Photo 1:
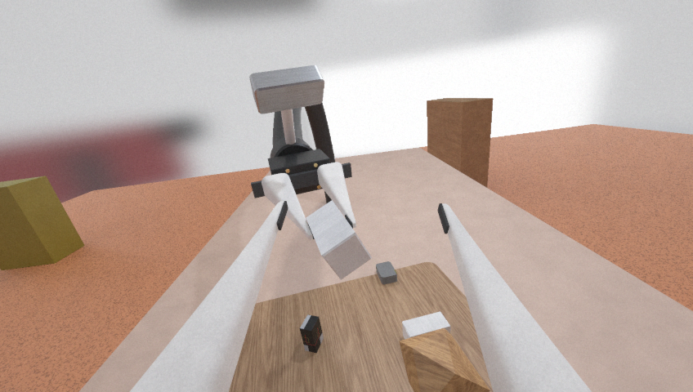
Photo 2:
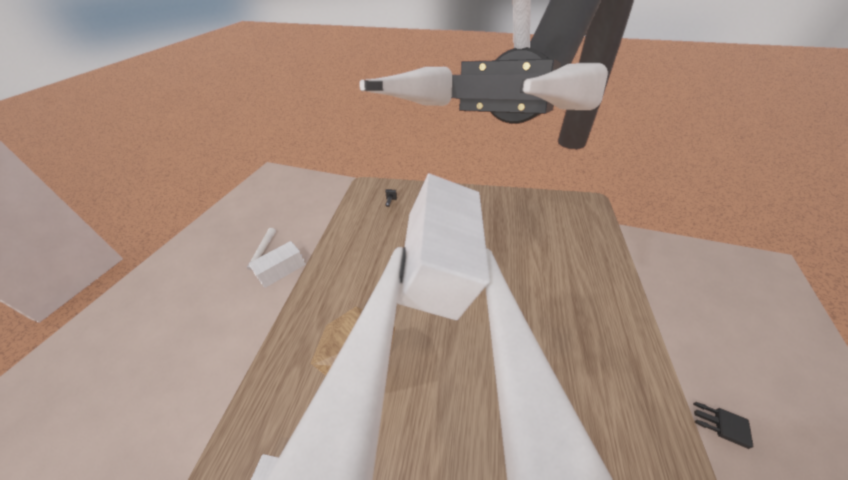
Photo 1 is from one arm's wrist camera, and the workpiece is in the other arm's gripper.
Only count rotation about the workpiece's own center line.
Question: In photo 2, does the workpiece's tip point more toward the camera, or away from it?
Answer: away
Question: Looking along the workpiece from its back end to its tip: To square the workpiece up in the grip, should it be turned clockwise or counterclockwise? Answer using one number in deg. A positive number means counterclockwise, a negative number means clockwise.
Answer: +23
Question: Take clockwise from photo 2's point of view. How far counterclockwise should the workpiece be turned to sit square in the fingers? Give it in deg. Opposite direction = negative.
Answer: +23
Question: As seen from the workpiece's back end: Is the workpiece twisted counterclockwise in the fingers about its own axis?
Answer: no
